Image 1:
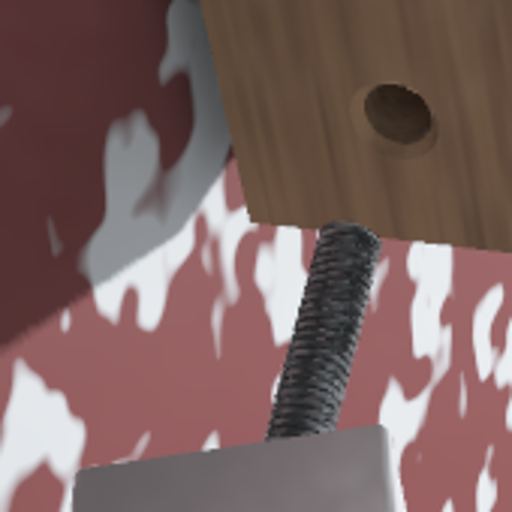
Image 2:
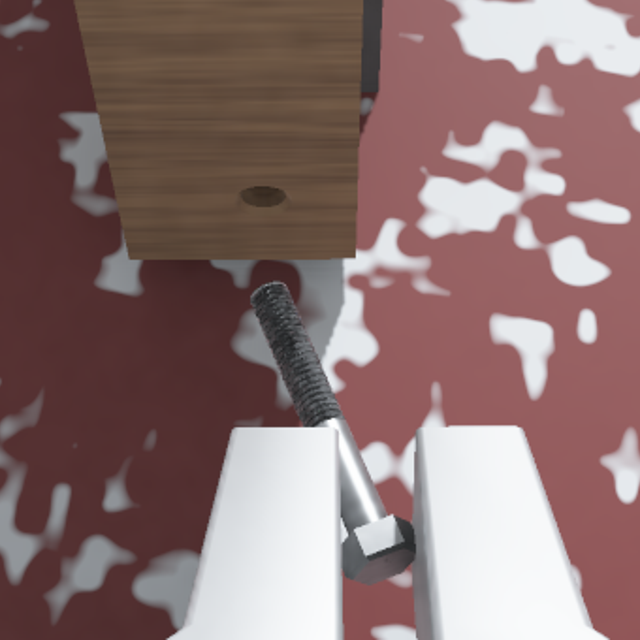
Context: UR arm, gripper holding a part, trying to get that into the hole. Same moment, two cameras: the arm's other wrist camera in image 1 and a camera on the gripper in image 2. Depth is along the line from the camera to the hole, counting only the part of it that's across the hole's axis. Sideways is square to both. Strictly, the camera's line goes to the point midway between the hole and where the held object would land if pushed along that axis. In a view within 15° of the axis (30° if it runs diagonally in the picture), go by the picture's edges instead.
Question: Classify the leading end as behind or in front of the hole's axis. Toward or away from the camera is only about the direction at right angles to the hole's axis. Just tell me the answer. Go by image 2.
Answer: In front
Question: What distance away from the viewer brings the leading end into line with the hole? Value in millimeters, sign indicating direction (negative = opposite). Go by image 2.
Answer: 1.0
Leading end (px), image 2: (268,292)
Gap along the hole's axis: 8.4 mm
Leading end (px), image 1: (351,237)
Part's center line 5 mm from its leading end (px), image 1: (326,333)
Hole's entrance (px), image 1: (394,120)
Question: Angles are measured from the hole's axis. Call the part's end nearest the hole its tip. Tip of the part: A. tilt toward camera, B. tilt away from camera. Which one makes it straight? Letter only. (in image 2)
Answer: A
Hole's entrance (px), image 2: (263,201)
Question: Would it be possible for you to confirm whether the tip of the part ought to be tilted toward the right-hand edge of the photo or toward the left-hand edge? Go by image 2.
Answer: It ought to be tilted toward the right-hand edge.
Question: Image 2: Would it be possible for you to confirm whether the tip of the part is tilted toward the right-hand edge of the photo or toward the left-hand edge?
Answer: It is tilted toward the left-hand edge.
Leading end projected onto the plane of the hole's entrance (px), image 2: (269,194)
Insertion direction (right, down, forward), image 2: [0.01, -0.81, 0.59]
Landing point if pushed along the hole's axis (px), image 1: (415,131)
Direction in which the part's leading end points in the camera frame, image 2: [-0.35, -0.71, 0.61]
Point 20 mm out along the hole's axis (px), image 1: (226,389)
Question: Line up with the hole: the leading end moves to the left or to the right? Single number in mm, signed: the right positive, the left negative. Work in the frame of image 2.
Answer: -0.5
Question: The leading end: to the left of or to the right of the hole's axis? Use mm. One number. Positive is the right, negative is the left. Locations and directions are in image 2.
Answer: 0.5
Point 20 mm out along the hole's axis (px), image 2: (258,447)
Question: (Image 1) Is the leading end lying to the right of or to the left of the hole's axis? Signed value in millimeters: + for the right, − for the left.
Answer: 1.1
